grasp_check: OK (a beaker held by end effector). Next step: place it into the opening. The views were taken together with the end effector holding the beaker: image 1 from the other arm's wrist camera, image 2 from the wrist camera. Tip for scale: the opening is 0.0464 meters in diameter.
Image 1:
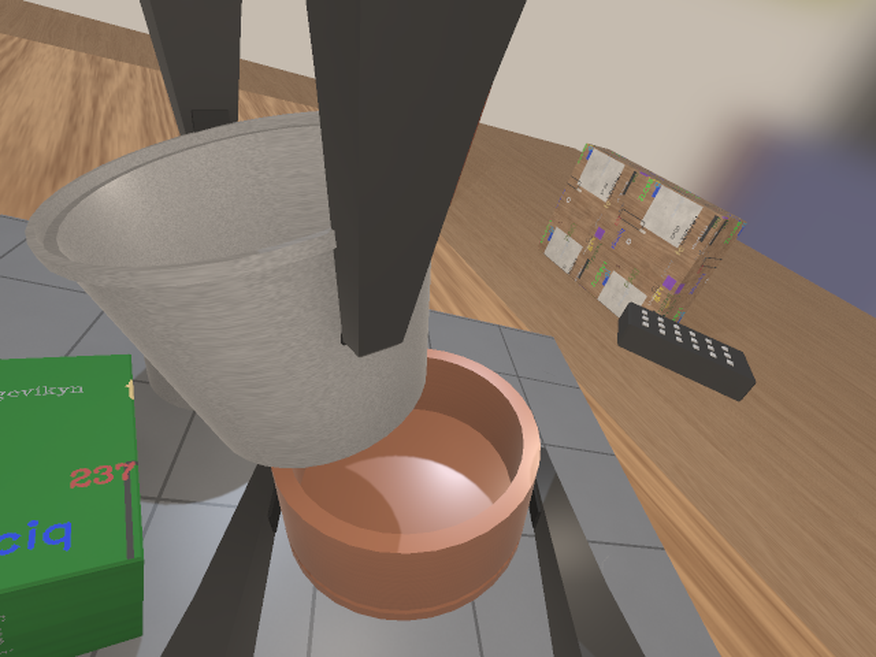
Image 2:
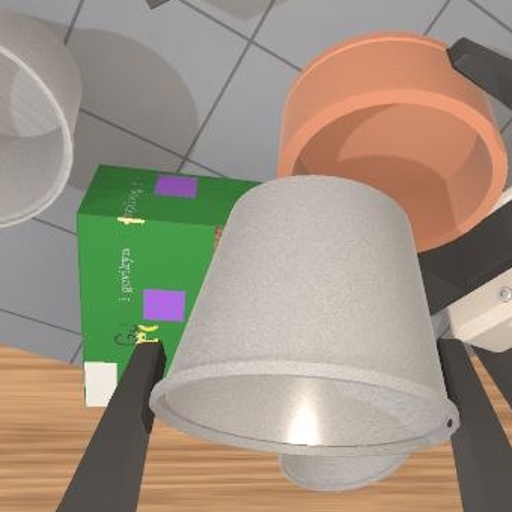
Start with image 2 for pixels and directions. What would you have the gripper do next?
Tilt the beaker's tail end 4° to the right and 8° nearer to the camera, pivoting on its leading end. Shift the beaker 17 mm to the right and 8 mm nearer to the camera. Then guide it straight in.
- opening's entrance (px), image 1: [407, 428]
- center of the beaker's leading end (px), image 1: [322, 380]
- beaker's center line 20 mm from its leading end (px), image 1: [294, 299]
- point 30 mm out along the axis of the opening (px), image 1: [409, 302]
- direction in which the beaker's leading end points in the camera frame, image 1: [0.10, 0.78, 0.62]
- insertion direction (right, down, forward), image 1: [-0.05, 0.81, 0.58]
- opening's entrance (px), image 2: [391, 185]
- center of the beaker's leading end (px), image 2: [320, 231]
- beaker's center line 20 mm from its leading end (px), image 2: [313, 309]
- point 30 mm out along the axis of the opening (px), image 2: [402, 292]
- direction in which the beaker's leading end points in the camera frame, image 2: [0.05, -0.82, 0.57]
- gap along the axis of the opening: 6 mm
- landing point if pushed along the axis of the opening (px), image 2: [320, 212]
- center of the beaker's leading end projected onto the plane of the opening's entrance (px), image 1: [325, 402]

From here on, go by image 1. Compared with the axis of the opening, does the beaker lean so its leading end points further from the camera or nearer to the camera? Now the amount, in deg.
1° further
